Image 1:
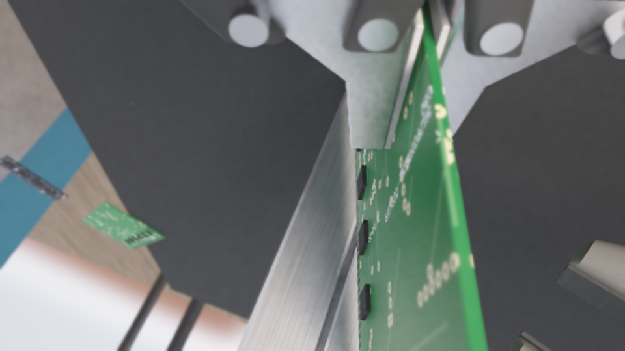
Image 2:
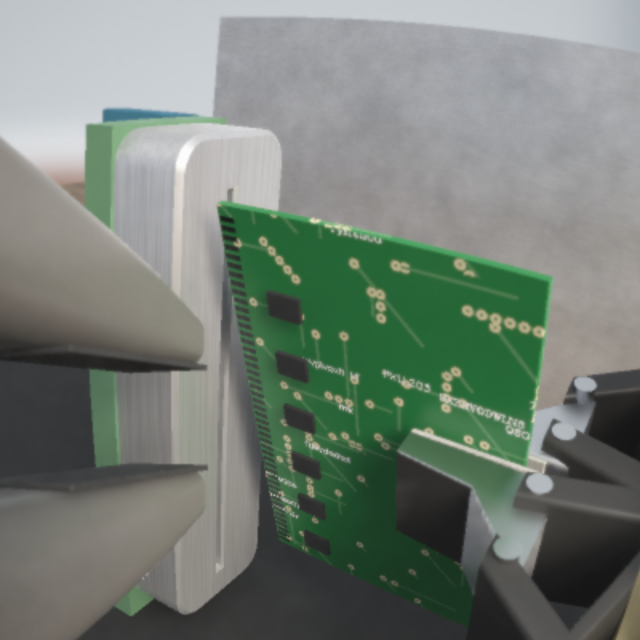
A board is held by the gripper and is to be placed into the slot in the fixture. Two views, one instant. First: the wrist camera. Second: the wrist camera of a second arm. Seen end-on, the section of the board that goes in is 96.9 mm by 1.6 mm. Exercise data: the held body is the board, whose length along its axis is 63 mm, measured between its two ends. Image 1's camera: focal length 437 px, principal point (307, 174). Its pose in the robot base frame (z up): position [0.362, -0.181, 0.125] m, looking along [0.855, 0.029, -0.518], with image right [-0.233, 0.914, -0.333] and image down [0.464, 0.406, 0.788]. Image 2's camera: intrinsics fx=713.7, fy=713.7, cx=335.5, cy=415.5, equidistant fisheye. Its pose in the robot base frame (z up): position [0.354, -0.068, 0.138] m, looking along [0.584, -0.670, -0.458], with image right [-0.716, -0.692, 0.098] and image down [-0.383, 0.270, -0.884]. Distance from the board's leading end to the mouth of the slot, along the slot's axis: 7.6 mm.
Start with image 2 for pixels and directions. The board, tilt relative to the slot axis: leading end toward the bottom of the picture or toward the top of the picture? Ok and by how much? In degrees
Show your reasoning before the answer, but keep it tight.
Leading end at (253, 401)
30 mm back along its center line: (370, 446)
If it were straight, that would be at (372, 445)
The difference has a component of 2.4 px toward the bottom of the picture
At about 4.9 px/mm, that's 2.4 / 4.9 = 0.5 mm
Its tail end leans asin(0.5 / 30) = 1° that way, so its leading end points toward the top of the picture
Answer: Up, 1°
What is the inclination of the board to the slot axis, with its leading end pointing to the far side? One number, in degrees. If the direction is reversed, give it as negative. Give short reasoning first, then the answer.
If it were straight, the board would be seen about 60° from end-on
It's seen about 57° from end-on
Its tail end leans 60 - 57 = 3° to the near side, so its leading end points to the far side
Answer: 3
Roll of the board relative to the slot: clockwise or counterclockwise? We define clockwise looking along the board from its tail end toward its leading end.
Counterclockwise
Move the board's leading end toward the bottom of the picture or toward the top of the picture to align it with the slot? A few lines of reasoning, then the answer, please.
Leading end at (253, 401), slot at (223, 402)
Gap along the axis ≈ 7.6 mm
Pushed straight in, it lands at (227, 391)
Its miss has a component of 12.0 px toward the top of the picture
Scale that way ≈ 4.39 px/mm
Offset = 12.0 / 4.39 = 2.7 mm
Answer: Down
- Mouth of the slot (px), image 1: (363, 212)
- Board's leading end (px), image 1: (358, 204)
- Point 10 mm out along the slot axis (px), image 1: (367, 194)
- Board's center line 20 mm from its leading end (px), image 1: (371, 162)
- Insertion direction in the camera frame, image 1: [-0.01, 0.55, 0.84]
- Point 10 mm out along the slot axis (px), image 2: (258, 416)
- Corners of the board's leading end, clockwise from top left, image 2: (217, 215), (223, 212), (281, 530), (277, 534)
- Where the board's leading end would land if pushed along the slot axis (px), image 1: (356, 218)
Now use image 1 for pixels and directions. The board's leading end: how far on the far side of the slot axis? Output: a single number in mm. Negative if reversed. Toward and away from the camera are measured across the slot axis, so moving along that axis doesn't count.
-2.2
